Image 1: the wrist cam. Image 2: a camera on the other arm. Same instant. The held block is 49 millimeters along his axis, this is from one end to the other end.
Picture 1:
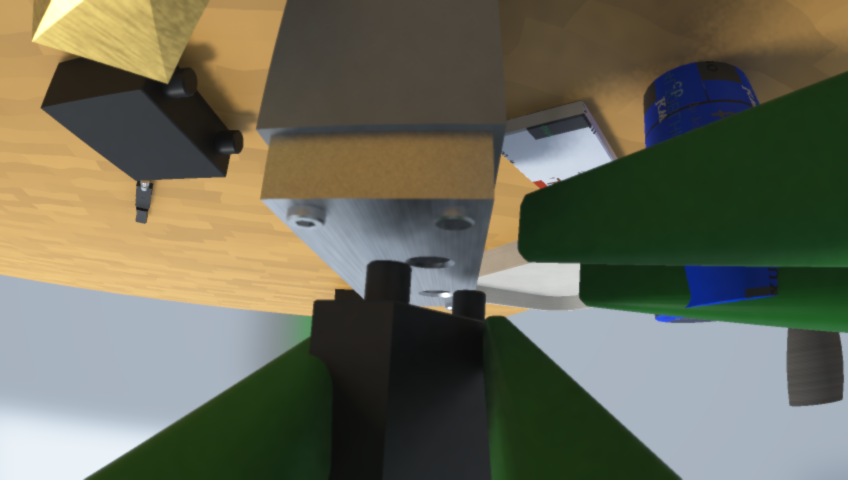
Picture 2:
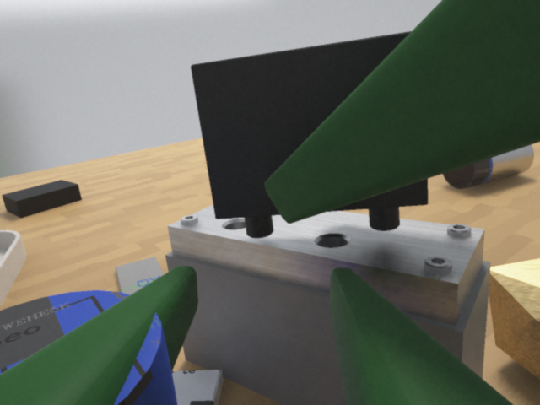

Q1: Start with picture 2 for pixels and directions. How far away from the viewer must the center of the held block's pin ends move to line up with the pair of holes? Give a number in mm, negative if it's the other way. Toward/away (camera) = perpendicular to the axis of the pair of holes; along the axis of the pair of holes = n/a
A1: 9
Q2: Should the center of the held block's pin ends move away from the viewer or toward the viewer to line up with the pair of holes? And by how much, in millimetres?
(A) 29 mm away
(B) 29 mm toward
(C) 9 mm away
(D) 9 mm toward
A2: C
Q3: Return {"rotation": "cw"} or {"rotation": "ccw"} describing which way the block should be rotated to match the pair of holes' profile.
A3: {"rotation": "cw"}
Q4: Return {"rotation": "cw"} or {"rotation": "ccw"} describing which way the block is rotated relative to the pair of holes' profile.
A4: {"rotation": "ccw"}
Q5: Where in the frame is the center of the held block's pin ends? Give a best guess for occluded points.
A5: [320, 230]
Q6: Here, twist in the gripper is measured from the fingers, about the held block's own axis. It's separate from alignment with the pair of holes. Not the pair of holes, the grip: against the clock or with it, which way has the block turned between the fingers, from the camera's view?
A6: against
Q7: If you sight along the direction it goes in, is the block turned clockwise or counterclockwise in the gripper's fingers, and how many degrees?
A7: Counterclockwise, 25.4 degrees
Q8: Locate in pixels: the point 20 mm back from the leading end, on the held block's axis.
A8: [313, 161]
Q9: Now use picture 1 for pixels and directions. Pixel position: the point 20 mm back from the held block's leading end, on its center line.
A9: [430, 375]
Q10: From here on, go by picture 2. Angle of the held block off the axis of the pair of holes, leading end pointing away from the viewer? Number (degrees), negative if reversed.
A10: -3.2
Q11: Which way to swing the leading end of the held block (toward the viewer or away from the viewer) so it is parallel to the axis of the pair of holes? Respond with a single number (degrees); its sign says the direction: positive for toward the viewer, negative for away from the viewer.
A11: -3.2
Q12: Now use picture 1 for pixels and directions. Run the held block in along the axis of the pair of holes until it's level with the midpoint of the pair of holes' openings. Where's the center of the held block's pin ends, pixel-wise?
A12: [436, 266]
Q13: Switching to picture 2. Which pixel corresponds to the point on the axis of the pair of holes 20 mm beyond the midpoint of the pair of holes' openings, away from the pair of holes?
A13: [274, 168]
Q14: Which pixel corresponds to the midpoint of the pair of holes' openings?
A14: [280, 231]
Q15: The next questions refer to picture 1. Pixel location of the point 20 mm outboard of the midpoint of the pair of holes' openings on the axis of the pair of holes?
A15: [431, 364]
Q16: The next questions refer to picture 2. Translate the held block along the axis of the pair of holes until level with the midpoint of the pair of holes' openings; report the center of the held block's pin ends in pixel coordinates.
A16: [321, 240]
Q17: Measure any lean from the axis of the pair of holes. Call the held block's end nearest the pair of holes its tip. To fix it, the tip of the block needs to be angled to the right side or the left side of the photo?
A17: It needs to be angled to the left side.
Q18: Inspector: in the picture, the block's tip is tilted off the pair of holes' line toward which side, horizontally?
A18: Right
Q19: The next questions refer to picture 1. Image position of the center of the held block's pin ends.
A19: [435, 279]
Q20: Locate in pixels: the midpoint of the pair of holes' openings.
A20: [433, 280]
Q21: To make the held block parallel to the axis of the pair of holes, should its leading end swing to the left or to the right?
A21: Left
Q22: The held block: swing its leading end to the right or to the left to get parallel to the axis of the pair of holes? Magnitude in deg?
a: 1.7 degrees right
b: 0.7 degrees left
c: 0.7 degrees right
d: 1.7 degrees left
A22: d
